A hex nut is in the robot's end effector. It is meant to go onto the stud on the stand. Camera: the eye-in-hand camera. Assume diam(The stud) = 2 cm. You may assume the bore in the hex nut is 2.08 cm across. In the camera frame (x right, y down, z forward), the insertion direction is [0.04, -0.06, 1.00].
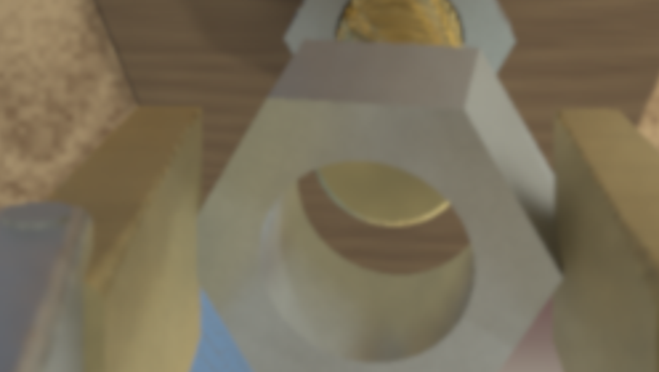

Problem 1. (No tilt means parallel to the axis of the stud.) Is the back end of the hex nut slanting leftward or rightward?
It slants leftward.
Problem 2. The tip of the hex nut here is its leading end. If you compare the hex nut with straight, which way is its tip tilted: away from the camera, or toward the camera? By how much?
Toward the camera, 8 degrees
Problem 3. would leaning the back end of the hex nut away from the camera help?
no
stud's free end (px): (392, 146)
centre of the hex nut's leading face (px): (392, 185)
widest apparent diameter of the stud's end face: 155 px
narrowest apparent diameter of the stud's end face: 151 px
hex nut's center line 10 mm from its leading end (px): (377, 228)
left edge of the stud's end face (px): (315, 141)
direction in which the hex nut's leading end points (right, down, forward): [0.17, -0.19, 0.97]
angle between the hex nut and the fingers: 13°
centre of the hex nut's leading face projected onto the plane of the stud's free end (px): (394, 148)
